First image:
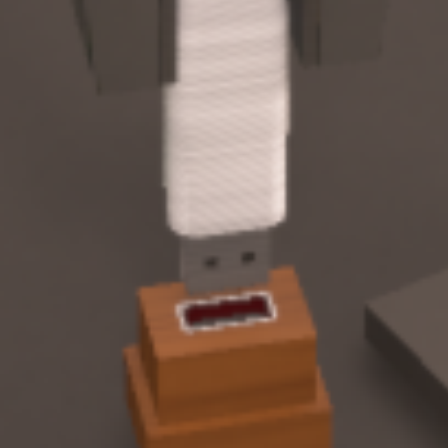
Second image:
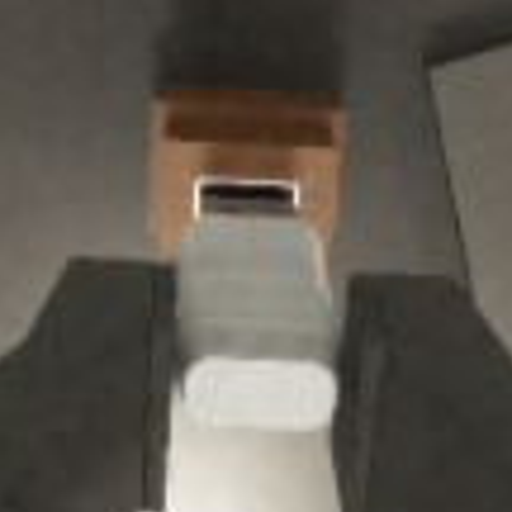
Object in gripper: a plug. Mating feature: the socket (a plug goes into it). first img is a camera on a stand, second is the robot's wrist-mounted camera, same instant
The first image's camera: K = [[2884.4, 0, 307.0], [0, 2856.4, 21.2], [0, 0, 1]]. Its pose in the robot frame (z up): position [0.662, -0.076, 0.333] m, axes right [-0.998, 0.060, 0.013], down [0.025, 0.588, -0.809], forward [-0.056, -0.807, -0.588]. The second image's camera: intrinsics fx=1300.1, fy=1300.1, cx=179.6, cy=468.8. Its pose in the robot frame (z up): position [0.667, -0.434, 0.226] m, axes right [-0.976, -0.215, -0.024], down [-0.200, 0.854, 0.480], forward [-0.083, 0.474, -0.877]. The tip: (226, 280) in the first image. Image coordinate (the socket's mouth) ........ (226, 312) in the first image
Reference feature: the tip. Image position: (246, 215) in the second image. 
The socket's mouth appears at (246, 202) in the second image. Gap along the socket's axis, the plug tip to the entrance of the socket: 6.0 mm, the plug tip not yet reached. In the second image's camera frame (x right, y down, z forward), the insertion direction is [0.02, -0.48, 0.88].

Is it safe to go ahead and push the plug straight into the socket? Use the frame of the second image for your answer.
Yes. It's lined up and straight, so push it straight in.

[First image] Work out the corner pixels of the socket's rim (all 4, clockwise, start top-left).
(180, 307), (265, 294), (272, 317), (187, 329)

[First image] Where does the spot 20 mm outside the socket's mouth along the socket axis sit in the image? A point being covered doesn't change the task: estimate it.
(226, 204)

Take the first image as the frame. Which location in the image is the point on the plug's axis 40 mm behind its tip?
(225, 55)

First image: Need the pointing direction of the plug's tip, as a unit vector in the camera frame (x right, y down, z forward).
[-0.01, 0.81, 0.59]

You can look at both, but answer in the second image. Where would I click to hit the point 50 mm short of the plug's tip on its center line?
(258, 377)

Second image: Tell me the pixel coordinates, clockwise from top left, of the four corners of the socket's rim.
(200, 181), (294, 186), (290, 222), (198, 217)

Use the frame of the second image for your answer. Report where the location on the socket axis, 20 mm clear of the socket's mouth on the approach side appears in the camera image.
(249, 252)

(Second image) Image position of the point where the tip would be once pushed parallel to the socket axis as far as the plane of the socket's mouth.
(245, 201)

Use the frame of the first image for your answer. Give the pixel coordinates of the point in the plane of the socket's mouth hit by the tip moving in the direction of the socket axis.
(226, 311)

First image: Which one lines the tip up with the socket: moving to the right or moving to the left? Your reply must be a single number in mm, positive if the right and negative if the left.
0.0
